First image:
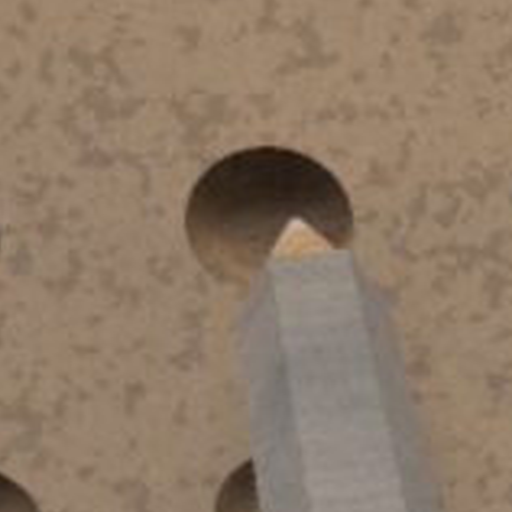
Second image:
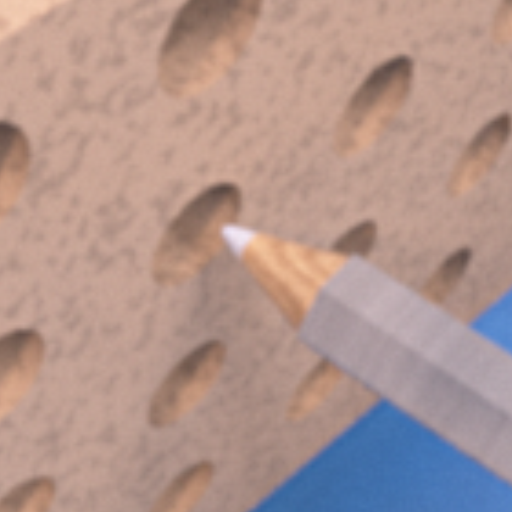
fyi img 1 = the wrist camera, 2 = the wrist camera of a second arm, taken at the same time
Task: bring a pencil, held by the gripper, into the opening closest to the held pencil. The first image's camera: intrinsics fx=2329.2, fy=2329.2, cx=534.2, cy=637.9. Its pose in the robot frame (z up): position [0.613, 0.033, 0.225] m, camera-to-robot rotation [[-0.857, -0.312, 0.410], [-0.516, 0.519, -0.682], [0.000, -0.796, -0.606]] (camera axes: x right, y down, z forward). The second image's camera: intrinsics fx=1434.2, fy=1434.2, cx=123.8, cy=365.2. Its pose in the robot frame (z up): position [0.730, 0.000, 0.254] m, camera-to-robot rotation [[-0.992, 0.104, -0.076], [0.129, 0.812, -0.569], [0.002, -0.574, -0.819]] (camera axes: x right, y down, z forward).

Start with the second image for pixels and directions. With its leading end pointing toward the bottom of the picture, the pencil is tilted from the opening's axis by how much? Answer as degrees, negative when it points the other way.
4
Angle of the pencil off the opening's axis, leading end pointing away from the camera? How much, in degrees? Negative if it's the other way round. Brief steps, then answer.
If it were straight, the pencil would be seen about 65° from end-on
It's seen about 68° from end-on
Its tail end leans 68 - 65 = 3° further from the camera, so its leading end points nearer to the camera
=> -3
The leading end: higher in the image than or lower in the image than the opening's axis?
Higher
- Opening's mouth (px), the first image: (269, 223)
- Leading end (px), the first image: (295, 225)
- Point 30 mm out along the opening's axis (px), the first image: (262, 440)
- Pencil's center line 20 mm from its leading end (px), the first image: (321, 363)
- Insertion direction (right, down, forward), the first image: [-0.07, -0.60, 0.79]
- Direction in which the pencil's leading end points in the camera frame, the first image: [-0.17, -0.60, 0.78]
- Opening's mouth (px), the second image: (197, 235)
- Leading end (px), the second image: (225, 230)
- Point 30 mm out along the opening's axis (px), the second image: (430, 423)
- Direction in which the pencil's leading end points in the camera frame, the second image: [-0.74, -0.55, 0.38]
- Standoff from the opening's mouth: 1.8 mm
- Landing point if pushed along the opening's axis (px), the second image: (212, 220)
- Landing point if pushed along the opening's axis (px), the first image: (296, 214)
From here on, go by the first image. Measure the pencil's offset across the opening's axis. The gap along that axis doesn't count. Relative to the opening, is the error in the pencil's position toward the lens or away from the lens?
Toward the lens
